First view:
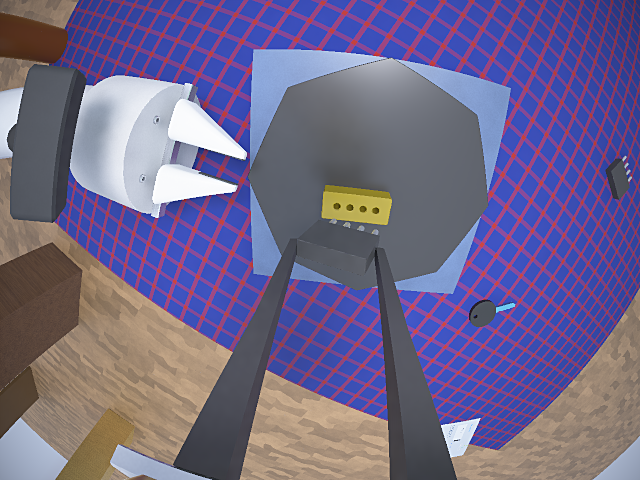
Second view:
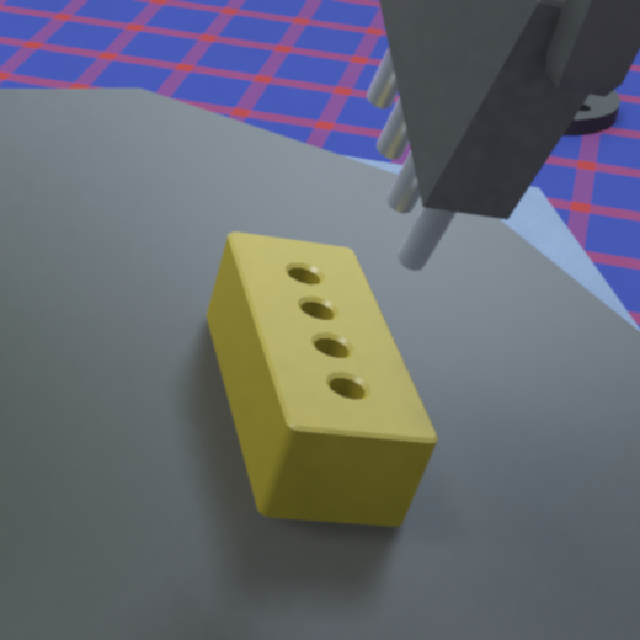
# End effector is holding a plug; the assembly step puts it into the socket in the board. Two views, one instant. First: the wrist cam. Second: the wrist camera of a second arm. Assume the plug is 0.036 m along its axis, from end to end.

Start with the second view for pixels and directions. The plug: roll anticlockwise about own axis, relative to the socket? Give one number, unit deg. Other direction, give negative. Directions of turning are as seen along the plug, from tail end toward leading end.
0

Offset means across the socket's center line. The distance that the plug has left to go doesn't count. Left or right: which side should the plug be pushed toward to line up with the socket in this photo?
left

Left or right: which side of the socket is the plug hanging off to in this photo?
right

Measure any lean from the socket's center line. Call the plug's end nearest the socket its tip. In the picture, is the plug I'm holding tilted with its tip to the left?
Yes

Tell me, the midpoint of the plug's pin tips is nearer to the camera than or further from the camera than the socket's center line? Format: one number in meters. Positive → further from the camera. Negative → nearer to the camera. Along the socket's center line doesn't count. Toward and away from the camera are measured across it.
-0.0006

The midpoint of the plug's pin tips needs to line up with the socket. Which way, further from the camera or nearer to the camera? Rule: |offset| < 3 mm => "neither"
neither

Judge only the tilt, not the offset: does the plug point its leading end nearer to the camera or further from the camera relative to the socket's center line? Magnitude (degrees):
Further, 18°
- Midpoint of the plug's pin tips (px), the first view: (354, 226)
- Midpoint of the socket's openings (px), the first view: (356, 208)
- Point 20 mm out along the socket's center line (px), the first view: (357, 223)
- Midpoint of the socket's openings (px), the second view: (325, 326)
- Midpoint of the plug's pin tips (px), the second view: (394, 175)
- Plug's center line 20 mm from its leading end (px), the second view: (469, 32)
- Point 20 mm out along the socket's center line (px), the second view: (375, 176)
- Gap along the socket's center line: 0.0211 m
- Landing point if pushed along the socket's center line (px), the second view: (340, 333)
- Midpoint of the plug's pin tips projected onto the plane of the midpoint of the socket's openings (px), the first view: (353, 210)

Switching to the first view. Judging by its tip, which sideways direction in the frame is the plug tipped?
Right
